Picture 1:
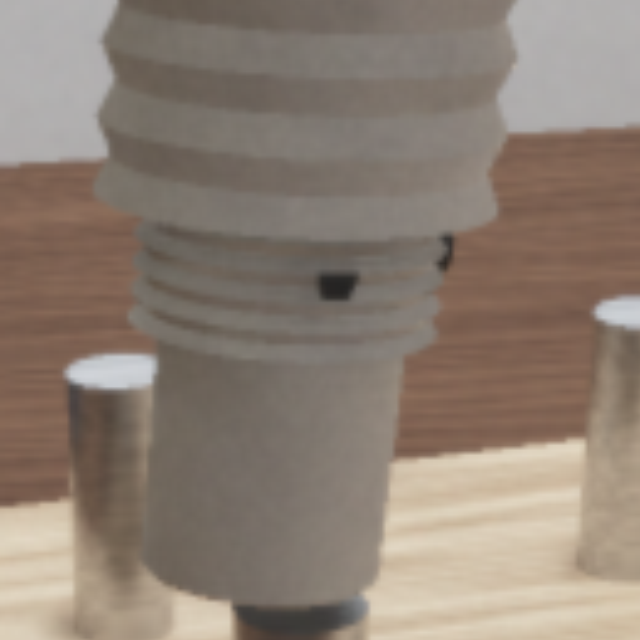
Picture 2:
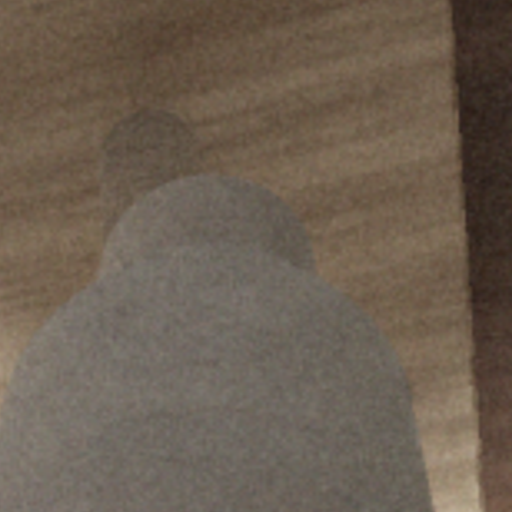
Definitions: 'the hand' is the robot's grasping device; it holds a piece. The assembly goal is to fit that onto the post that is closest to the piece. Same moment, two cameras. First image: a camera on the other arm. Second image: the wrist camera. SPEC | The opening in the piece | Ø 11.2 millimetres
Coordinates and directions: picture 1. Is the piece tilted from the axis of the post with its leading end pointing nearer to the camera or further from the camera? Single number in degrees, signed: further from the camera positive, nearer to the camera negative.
-4
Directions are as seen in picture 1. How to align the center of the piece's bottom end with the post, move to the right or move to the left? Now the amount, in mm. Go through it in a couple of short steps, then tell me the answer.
Leading end at (258, 567), post at (300, 606)
Gap along the axis ≈ 3.2 mm
Pushed straight on, it lands at (258, 604)
Its miss has a component of 41.7 px to the left
Scale that way ≈ 12.72 px/mm
Offset = 41.7 / 12.72 = 3.3 mm
Answer: Right, 3.3 mm
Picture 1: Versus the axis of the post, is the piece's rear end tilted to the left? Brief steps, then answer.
Leading end at (258, 567)
30 mm back along its center line: (294, 183)
If it were straight, that would be at (261, 189)
The difference has a component of 32.9 px to the right
At about 13.76 px/mm, that's 32.9 / 13.76 = 2.4 mm
Its rear end leans asin(2.4 / 30) = 5° that way, so its leading end points to the left
Answer: No
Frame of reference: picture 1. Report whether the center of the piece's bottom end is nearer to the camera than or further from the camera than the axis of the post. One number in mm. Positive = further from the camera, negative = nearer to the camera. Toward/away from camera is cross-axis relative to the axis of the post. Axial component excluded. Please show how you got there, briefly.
Picture 1: leading end at (258, 567), post at (300, 606)
Picture 2: leading end at (206, 281), post at (166, 262)
Let g be the gap along the axis, d the offset away from picture 1's camera, and s the offset to the right in picture 1
s ≈ -3.3 mm
In picture 1 it looks 3.1 mm out along the axis: 0.91 g + 0.41 d = 3.1
In picture 2 it looks 2.3 mm out along the axis: 0.35 g + 0.9 d - 0.25 s = 2.3
Solving: g = 3.2 mm, d = 0.4 mm
Answer: 0.4
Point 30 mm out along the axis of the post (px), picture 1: (306, 232)
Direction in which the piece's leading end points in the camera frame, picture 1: [-0.02, 0.91, 0.42]
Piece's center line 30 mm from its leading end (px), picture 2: (202, 458)
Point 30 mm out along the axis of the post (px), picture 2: (191, 410)
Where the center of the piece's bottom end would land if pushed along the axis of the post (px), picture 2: (203, 268)
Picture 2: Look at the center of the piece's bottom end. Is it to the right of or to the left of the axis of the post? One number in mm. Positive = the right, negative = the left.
3.0
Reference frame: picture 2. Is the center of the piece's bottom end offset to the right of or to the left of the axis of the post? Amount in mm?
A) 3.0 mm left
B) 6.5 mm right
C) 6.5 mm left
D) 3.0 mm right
D
